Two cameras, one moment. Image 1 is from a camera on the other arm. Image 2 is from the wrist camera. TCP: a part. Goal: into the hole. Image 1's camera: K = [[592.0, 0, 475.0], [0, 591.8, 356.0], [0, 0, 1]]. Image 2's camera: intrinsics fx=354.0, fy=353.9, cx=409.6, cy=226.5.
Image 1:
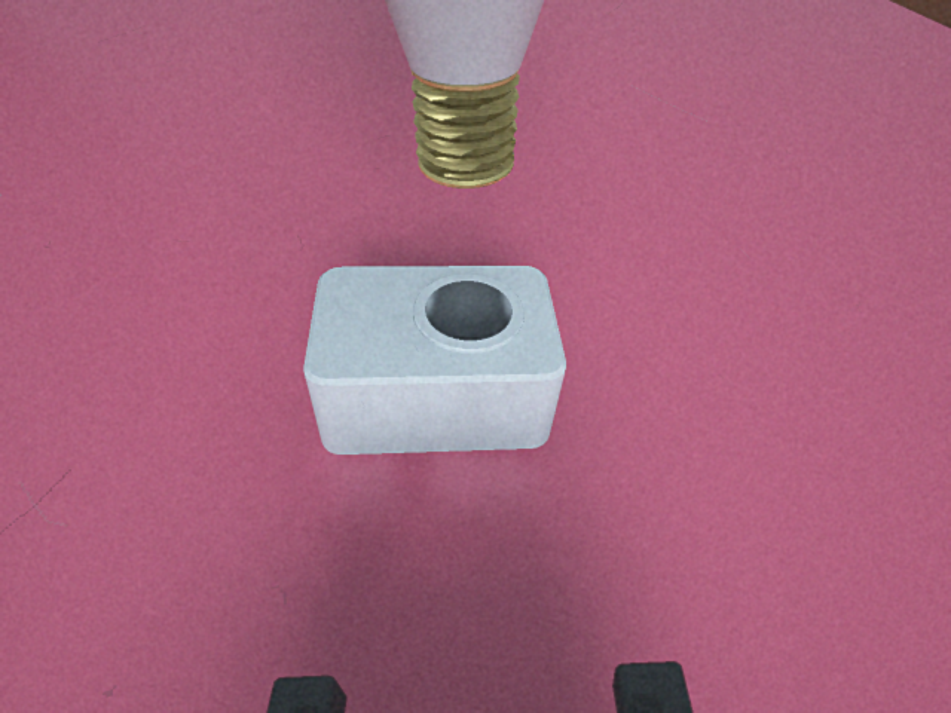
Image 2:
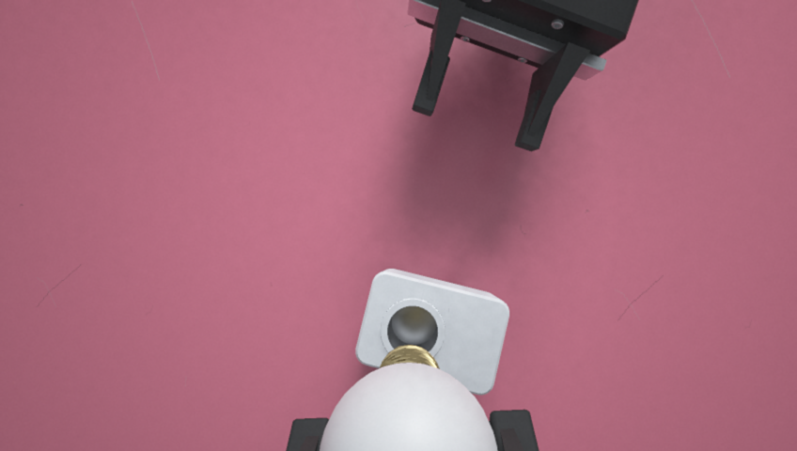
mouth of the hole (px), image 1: (468, 309)
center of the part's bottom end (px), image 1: (466, 164)
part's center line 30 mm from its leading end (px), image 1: (465, 43)
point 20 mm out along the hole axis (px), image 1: (471, 258)
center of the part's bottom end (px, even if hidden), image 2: (409, 375)
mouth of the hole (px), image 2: (412, 331)
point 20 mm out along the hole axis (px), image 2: (411, 340)
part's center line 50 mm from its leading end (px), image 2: (408, 447)
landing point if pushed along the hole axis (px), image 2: (413, 346)
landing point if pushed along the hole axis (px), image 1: (460, 293)

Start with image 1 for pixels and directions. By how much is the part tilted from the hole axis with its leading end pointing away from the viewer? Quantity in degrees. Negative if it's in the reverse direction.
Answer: -0.8

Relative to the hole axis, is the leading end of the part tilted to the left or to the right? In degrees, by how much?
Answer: right, 2.6°

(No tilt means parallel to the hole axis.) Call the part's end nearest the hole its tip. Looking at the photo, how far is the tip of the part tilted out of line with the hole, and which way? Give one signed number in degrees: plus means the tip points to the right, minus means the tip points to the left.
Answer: 2.6°

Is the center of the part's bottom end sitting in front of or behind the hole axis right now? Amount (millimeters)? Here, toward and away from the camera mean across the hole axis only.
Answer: behind, 7.2 mm

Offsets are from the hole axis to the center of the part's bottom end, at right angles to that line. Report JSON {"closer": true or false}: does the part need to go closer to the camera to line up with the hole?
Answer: {"closer": true}

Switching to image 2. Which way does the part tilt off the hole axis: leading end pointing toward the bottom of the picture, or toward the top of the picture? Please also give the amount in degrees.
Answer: up, 1.6°

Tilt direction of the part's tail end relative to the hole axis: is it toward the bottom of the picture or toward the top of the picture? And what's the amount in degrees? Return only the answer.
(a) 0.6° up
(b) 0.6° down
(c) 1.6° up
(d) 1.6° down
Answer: d
